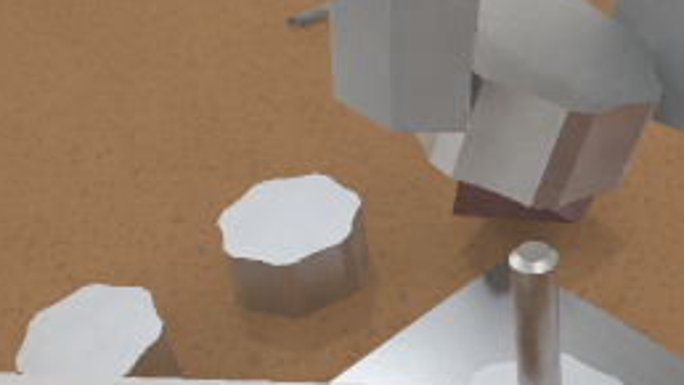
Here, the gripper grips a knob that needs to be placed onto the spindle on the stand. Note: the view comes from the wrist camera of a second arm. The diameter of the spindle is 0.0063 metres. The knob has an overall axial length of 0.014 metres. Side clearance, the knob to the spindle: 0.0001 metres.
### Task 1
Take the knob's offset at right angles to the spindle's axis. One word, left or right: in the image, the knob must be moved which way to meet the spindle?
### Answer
right

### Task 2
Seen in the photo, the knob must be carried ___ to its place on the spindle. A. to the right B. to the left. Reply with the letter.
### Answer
A

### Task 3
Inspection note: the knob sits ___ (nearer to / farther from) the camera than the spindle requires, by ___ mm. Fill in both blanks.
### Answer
Farther from, 2.8 mm

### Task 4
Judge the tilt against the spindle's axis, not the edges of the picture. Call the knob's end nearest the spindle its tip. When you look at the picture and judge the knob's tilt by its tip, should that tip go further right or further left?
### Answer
The tip should go further right.

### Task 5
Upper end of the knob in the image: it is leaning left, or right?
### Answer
right
